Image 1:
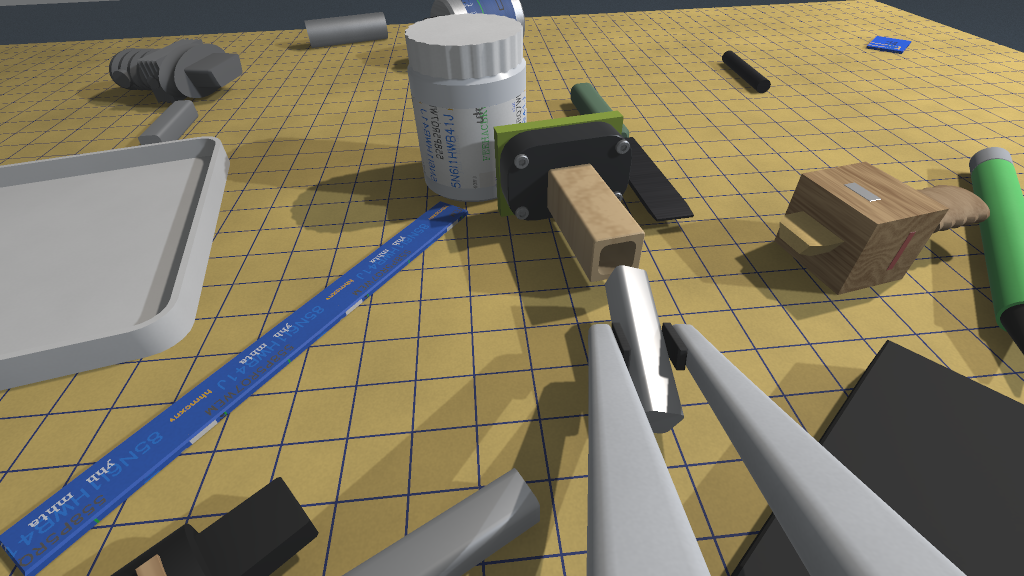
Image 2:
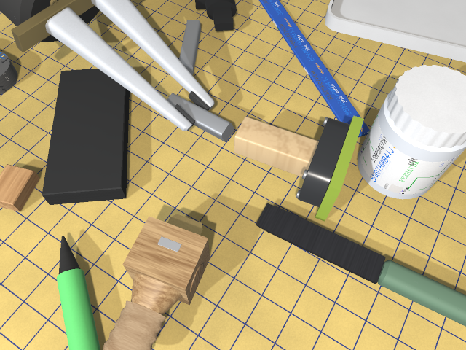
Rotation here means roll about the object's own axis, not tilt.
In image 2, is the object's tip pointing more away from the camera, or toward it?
toward

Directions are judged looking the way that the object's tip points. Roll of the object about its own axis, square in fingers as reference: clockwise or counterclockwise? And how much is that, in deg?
clockwise, 18°

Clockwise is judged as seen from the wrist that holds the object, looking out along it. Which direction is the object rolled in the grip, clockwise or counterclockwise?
clockwise
